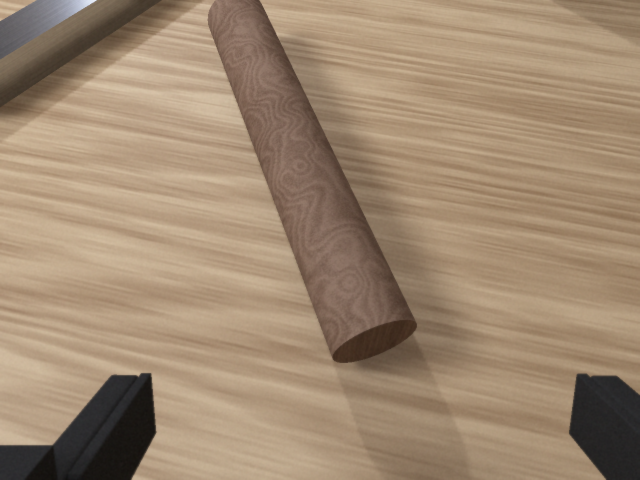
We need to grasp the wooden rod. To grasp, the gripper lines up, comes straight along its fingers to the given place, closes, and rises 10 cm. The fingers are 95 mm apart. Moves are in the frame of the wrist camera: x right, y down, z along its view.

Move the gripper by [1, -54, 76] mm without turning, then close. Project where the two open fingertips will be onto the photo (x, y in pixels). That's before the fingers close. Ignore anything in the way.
[224, 196] and [471, 196]

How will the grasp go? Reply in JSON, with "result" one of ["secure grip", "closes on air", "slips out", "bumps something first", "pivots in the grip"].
{"result": "slips out"}
